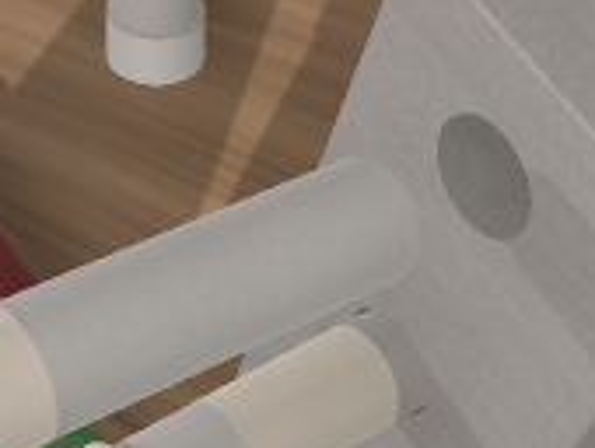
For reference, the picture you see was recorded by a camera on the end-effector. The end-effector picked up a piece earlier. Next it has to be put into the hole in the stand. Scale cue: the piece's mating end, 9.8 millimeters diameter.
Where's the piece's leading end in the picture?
(380,215)
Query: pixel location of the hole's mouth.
(483,177)
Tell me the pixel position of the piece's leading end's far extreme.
(352,229)
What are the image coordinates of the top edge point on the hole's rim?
(452,116)
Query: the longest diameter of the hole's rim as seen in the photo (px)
137 px
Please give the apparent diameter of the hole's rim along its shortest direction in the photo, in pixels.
80 px
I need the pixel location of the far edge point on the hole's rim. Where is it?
(448,194)
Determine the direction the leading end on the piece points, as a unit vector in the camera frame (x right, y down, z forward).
[0.78, -0.37, 0.51]
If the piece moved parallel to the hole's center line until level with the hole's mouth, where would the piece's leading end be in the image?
(489,160)
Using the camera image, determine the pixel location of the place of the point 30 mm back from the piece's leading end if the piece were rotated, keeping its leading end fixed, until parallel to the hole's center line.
(35,388)
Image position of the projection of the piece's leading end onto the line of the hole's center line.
(375,231)
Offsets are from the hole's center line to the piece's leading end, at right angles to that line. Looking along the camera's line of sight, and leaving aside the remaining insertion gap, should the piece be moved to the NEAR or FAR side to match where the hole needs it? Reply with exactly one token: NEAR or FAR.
FAR
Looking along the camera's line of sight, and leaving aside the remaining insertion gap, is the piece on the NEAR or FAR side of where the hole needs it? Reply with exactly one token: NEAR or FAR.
NEAR
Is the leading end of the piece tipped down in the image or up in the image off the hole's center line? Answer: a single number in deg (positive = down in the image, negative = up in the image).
3
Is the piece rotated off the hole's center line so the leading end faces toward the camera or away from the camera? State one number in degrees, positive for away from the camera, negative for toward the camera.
1
